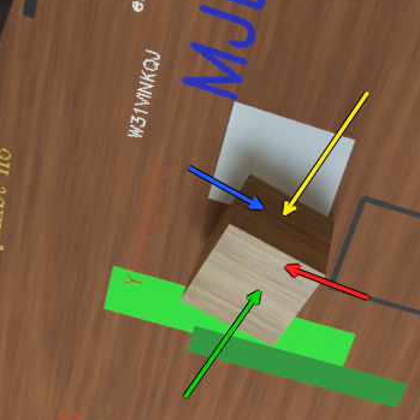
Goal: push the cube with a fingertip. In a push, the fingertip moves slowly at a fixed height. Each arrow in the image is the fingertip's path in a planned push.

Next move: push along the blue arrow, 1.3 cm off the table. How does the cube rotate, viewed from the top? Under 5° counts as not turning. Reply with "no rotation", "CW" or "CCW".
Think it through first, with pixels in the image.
The push goes from (189, 168) to (260, 207).
In the image, it goes mostly right.
The center of mass is at (261, 258). Projected to the push's height, it's at (262, 253).
The push's line passes above the center of mass.
Pushing right, above the center of mass, turns it clockwise.
Answer: CW
